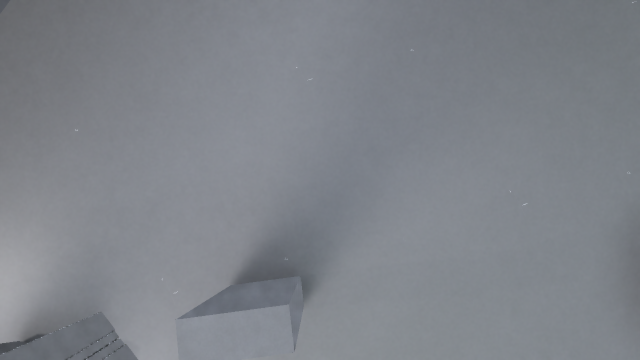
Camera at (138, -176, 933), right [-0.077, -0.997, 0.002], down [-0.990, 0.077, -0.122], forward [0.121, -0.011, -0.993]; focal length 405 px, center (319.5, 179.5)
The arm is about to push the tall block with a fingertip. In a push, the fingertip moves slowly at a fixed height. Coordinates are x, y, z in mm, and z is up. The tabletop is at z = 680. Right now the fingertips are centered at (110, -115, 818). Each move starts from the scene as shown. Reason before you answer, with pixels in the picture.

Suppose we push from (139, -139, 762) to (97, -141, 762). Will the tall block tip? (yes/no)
Center of mass: (254, 310)
Path: (231, 234) to (241, 338)
The push is 82 mm up, and the edge of the base is 9 mm past the center of mass.
Tipping takes table friction over about 0.1, and most tables have more.
Answer: yes

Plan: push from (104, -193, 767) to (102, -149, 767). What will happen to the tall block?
Center of mass: (254, 310)
Path: (367, 312) to (257, 327)
The push is 87 mm up, and the edge of the base is 21 mm past the center of mass.
Tipping takes table friction over about 0.2, and most tables have more.
Answer: It starts to tip over.
